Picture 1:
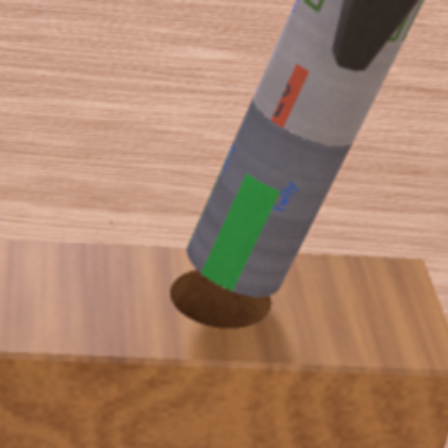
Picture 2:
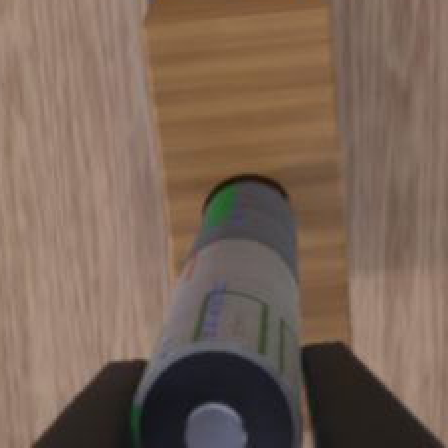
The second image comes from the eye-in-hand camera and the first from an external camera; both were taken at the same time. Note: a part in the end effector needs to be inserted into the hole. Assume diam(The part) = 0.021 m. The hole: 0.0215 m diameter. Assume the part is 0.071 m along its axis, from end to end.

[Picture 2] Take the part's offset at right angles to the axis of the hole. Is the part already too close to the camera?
Yes
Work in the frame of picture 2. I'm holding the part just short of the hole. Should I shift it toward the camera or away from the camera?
I should shift it away from the camera.
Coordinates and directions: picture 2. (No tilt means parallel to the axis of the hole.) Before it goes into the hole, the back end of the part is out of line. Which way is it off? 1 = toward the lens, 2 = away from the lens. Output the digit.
1
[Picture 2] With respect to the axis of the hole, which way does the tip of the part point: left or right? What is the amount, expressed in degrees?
right, 5°
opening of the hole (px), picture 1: (220, 297)
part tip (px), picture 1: (233, 267)
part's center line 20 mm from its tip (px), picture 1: (272, 184)
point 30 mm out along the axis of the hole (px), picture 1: (241, 172)
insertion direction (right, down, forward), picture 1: [-0.07, 0.75, 0.66]
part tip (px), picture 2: (249, 230)
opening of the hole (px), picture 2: (248, 216)
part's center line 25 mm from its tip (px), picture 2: (241, 276)
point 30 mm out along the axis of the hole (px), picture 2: (254, 306)
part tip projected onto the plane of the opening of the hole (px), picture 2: (248, 210)
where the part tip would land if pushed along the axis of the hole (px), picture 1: (227, 298)
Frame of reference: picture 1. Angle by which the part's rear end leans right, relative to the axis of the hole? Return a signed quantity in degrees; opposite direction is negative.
14
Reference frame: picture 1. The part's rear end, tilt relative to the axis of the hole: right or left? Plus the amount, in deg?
right, 14°
